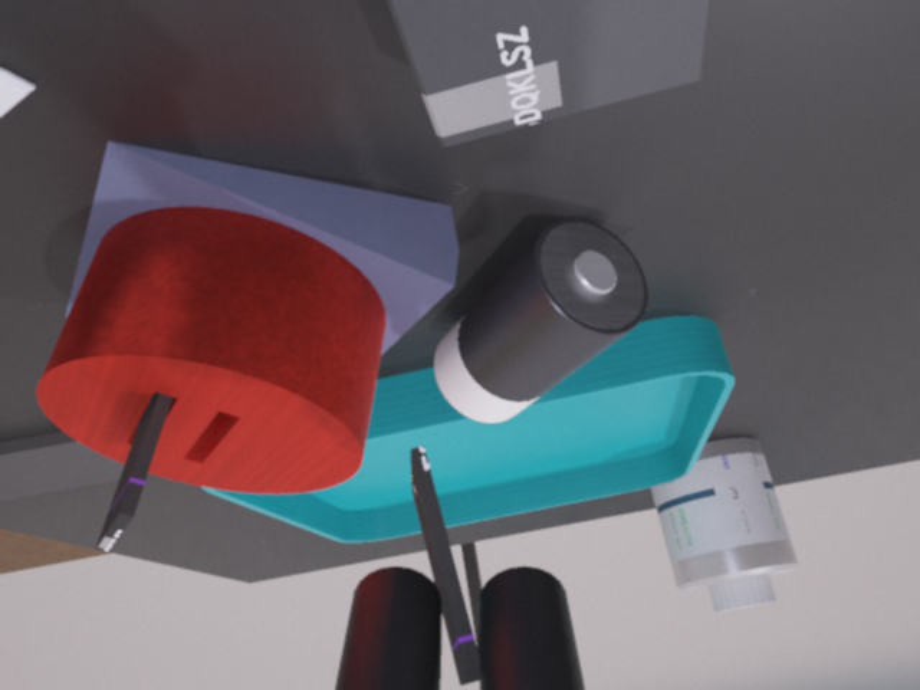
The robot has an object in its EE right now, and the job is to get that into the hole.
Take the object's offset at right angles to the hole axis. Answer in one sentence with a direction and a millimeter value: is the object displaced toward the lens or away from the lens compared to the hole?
It is displaced 16.7 mm toward the lens.

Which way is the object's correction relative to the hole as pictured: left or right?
Left

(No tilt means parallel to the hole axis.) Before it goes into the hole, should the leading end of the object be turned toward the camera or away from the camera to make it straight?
away

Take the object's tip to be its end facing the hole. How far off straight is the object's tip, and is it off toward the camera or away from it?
2°, toward the camera

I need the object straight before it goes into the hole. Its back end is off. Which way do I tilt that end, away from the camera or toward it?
Toward the camera.

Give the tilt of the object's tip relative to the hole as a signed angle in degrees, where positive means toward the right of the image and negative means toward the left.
-22°
